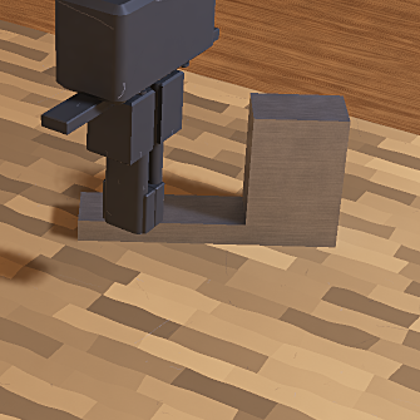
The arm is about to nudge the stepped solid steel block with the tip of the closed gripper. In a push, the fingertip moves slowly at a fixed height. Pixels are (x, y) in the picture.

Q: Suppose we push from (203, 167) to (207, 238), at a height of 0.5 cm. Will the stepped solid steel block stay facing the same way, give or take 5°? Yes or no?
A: No
